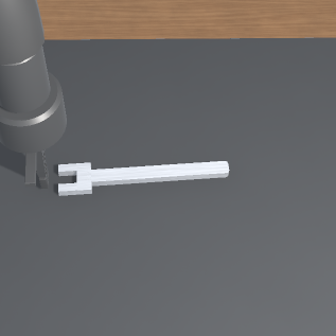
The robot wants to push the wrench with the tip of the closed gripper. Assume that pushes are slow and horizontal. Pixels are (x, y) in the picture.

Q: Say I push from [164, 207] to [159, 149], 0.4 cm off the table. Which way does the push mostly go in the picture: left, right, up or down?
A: up

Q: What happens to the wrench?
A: It slides, and turns counterclockwise by about 30° (seen from above).
